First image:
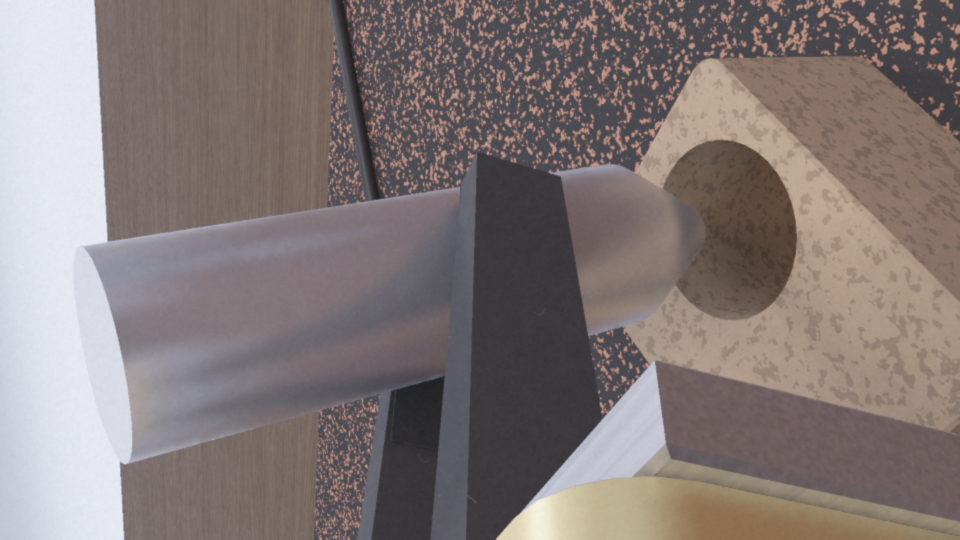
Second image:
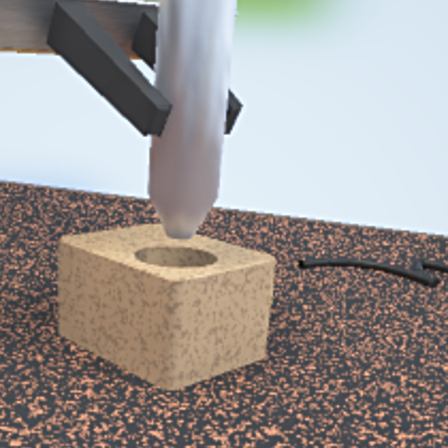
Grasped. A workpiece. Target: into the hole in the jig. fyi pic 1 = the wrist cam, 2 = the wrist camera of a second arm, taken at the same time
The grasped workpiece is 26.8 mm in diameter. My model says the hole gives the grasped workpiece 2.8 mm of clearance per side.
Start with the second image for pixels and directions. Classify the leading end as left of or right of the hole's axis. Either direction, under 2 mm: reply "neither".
neither

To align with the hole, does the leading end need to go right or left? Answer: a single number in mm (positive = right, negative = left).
-0.9

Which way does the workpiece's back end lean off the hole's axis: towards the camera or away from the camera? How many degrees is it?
away, 3°

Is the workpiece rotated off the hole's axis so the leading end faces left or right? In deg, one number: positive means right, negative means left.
-1

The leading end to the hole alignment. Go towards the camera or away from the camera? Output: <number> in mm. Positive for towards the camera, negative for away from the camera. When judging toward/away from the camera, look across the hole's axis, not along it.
-1.1

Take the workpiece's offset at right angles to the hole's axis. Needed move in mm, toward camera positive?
-1.1 mm
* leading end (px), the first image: (685, 229)
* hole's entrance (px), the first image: (721, 230)
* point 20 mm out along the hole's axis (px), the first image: (638, 244)
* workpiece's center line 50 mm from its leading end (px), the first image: (440, 282)
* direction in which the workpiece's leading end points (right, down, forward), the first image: [0.84, -0.18, 0.52]
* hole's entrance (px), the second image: (175, 256)
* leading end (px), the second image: (179, 237)
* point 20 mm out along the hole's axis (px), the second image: (178, 205)
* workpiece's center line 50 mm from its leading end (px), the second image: (190, 100)
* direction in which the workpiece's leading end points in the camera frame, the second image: [-0.07, 0.95, 0.30]
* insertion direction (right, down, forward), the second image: [-0.04, 0.94, 0.34]
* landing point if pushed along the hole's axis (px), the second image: (178, 257)
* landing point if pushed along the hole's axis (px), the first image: (716, 224)

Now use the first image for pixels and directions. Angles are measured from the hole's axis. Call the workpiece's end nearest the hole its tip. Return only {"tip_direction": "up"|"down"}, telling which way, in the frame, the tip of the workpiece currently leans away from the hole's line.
{"tip_direction": "up"}

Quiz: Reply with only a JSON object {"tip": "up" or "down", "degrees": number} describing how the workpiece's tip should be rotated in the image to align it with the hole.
{"tip": "down", "degrees": 3}
